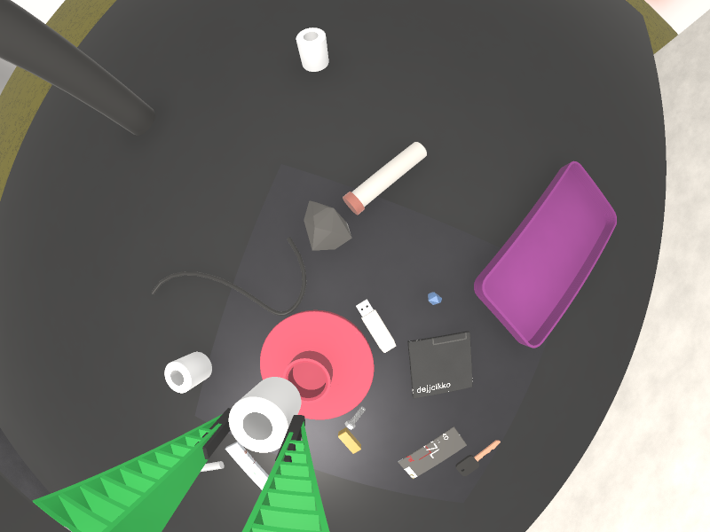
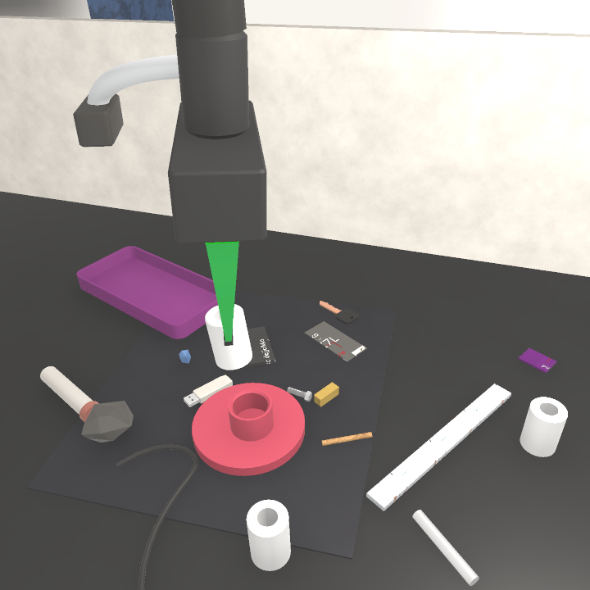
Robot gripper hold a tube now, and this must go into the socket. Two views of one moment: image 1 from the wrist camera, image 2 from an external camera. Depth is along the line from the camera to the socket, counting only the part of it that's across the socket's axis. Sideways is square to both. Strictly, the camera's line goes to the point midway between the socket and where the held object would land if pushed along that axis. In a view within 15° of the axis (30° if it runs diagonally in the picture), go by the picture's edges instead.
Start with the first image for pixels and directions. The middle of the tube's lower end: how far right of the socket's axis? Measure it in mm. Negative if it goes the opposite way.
-11.7

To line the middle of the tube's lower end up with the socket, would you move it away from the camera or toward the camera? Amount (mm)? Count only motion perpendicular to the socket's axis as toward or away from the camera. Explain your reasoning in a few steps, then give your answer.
The first image: leading end at [276, 400], socket at [306, 381]
The second image: leading end at [234, 357], socket at [250, 404]
Let g be the gap along the axis, d the offset away from the first image's camera, and s the offset to the right in the first image
s ≈ -11.7 mm
In the first image it looks 19.4 mm out along the axis: 0.37 g + 0.93 d + 0.06 s = 19.4
In the second image it looks 39.5 mm out along the axis: 0.71 g - 0.36 d + 0.61 s = 39.5
Solving: g = 63.8 mm, d = -3.8 mm
So: Away, 3.8 mm

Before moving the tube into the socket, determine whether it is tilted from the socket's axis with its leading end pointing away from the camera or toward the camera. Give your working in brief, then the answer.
If it were straight, the tube would be seen about 27° from end-on
It's seen about 22° from end-on
Its tail end leans 27 - 22 = 5° toward the camera, so its leading end points away from the camera
So: Away
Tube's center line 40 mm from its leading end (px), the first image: [260, 422]
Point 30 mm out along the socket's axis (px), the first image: [300, 394]
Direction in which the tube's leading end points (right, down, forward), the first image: [-0.01, 0.13, 0.99]
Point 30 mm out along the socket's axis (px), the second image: [247, 379]
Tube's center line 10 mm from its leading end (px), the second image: [231, 348]
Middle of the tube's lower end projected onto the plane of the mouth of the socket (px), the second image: [240, 411]
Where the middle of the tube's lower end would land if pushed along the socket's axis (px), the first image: [296, 371]
